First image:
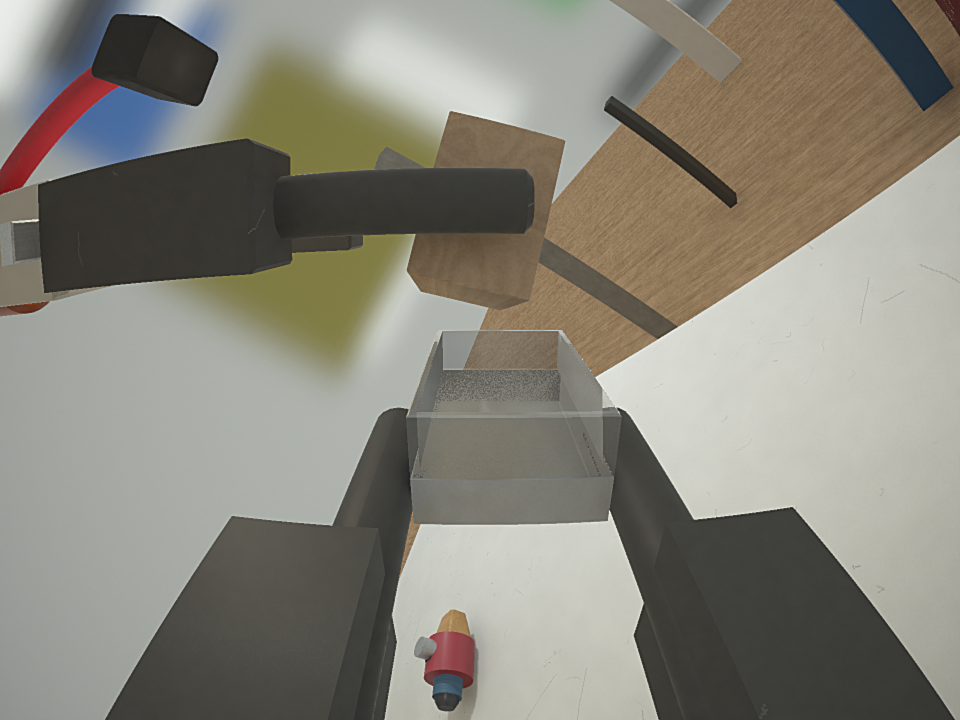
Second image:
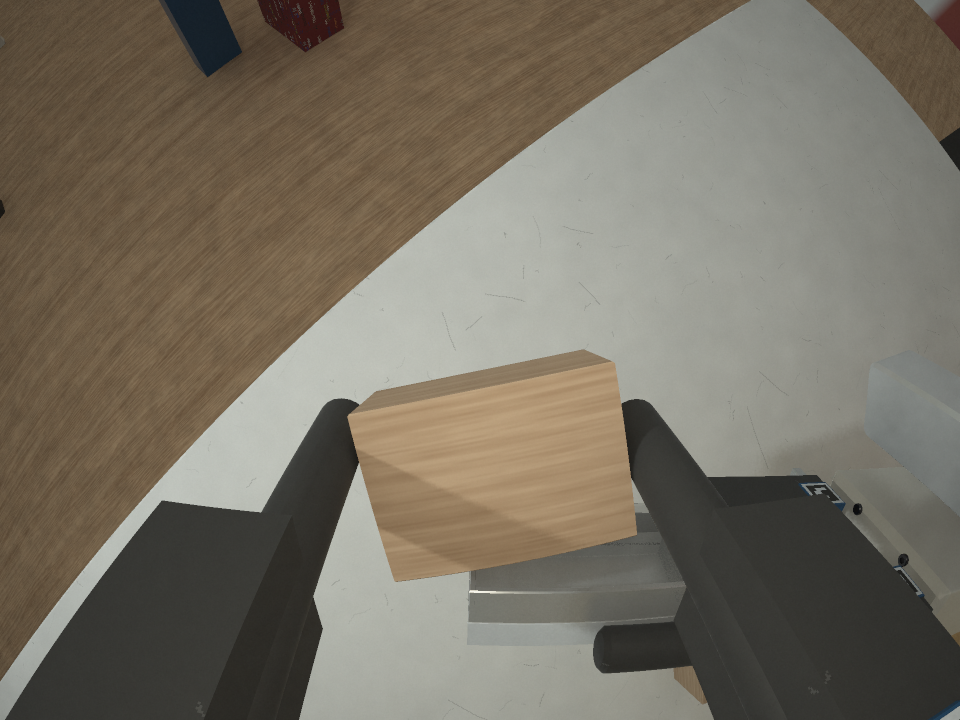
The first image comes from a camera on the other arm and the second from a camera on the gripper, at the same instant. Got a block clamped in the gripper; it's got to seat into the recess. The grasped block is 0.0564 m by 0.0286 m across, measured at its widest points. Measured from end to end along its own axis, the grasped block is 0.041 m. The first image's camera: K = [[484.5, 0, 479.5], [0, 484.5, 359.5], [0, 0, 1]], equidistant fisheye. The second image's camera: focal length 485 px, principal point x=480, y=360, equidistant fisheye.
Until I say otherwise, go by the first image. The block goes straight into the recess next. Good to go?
No. Tilt the block's back end 13 degrees left and 14 degrees towards the camera, pivoting on its leading end. Turn it 2 degrees clockwise, as seen from its back end. Move the block 11.1 mm right and 23.0 mm towards the camera. Then guide it straight in.
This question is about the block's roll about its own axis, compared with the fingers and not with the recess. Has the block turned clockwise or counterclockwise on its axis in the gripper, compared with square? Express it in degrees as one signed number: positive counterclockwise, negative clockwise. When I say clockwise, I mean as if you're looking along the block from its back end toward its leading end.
-1
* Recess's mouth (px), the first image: x=506, y=361
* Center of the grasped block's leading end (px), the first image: x=463, y=295
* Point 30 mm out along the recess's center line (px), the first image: x=507, y=235
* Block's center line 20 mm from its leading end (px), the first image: x=479, y=228
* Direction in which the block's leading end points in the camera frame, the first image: [-0.23, 0.97, 0.05]
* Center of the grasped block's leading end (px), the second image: x=512, y=535
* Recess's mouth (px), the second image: x=587, y=542
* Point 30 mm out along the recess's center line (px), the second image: x=604, y=455
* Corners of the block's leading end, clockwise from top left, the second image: x=410, y=529, x=606, y=491, x=637, y=536, x=395, y=582
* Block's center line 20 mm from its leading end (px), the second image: x=496, y=463
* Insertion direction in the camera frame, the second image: [-0.03, 0.94, 0.35]
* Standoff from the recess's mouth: 12.3 mm
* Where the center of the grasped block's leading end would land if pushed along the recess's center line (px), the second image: x=508, y=569
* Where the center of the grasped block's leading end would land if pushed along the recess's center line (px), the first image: x=463, y=337
